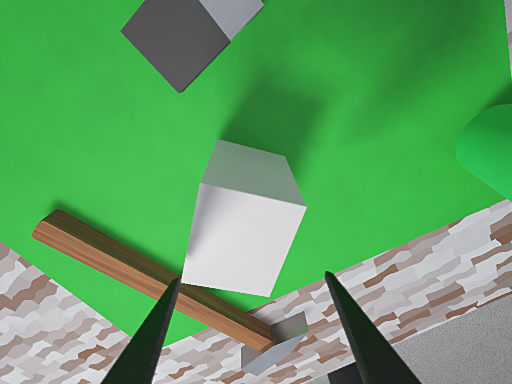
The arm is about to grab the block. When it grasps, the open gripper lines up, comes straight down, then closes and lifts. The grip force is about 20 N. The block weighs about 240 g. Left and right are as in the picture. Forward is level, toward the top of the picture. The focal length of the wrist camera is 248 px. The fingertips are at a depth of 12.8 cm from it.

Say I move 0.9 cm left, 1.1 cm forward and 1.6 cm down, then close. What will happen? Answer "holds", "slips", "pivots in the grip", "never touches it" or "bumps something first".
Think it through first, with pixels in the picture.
Open fingertips: [169, 244] and [303, 239]
Their height above the table: 7.4 cm
Way in: clear.
The fingers overlap it by 0.5 cm from their tips.
Width at the pads: 5.6 cm
Once gripped, the pads press on it about 15° from head-on.
Weight: about 240 g
Center of mass: [240, 210], 0.1 cm horizontally from the middle of where it's gripped
The pads can hold that.
Answer: holds

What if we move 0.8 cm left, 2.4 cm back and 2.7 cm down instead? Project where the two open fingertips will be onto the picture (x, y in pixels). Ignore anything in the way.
[183, 275] and [296, 270]

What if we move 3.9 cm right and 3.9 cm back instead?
[256, 327] and [380, 321]

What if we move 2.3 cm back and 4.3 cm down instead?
[199, 257] and [303, 253]

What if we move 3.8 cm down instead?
[194, 235] and [308, 231]

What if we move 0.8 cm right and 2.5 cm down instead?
[203, 247] and [325, 243]

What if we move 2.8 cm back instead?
[187, 316] and [318, 310]
